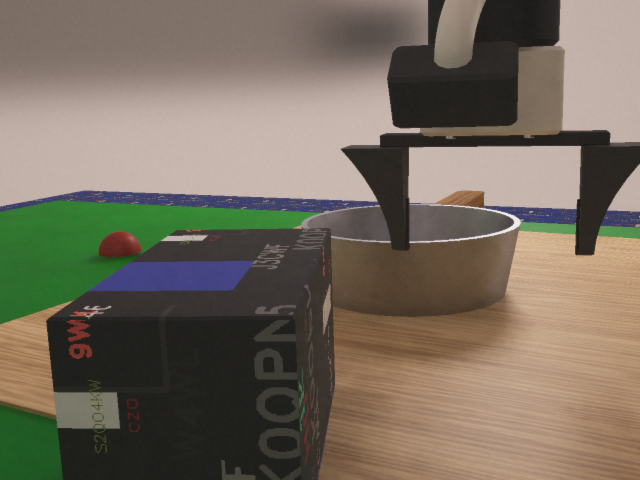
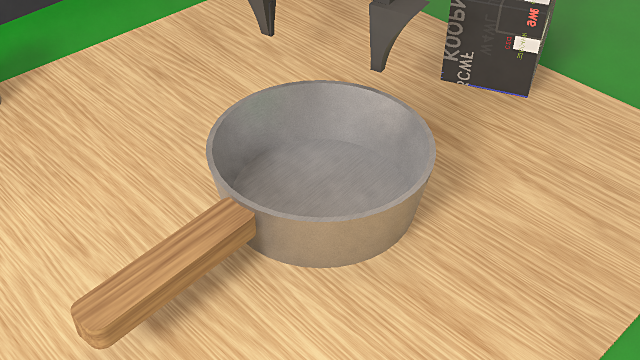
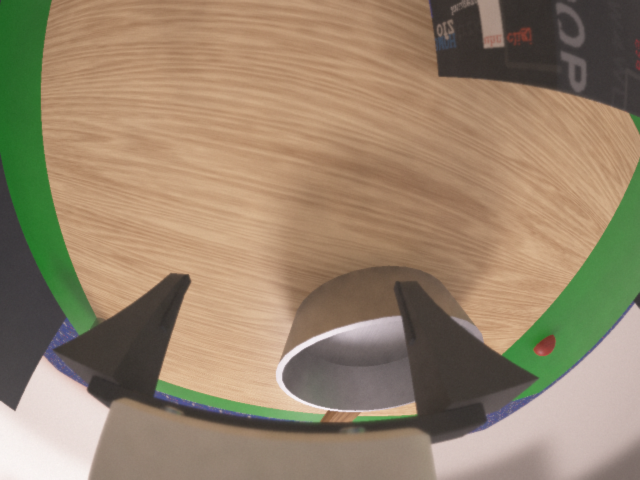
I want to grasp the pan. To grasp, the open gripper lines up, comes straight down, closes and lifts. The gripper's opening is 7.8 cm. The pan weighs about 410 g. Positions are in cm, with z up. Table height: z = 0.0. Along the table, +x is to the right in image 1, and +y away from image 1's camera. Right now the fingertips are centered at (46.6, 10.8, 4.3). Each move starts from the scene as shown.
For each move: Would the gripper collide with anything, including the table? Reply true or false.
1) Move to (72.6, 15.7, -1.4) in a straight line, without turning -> true
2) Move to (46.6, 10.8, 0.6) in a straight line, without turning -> false
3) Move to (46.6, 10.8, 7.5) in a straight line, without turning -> false
